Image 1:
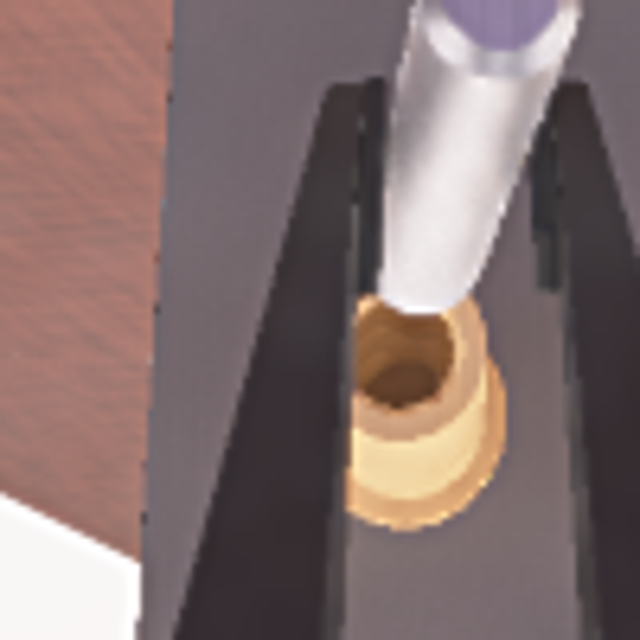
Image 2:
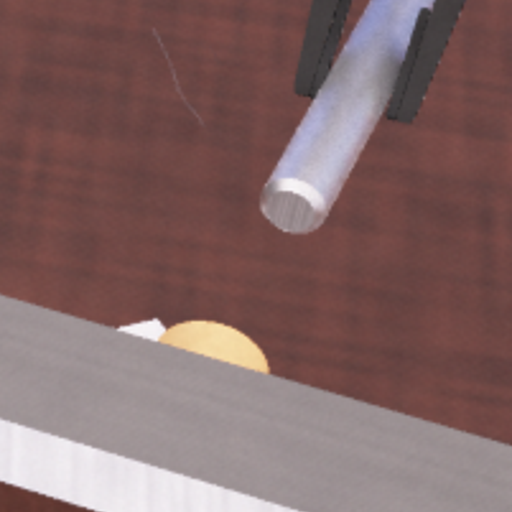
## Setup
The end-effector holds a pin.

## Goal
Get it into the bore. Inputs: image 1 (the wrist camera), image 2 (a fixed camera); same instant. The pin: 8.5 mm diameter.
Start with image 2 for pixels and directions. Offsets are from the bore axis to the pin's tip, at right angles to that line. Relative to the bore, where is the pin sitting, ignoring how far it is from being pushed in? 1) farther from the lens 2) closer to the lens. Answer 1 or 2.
2

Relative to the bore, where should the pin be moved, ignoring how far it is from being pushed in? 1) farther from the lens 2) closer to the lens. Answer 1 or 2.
1

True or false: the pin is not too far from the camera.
True

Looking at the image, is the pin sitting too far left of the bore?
No

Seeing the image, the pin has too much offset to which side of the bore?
The right

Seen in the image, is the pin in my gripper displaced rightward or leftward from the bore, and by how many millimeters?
Rightward, 2.2 mm

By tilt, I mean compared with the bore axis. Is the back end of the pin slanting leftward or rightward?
It slants rightward.

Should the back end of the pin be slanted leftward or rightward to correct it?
It should be slanted leftward.

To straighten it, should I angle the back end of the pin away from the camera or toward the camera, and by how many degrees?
Away from the camera, 2 degrees

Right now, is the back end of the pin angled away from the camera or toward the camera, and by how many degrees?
Toward the camera, 2 degrees

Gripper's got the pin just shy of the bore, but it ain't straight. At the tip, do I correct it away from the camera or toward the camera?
Toward
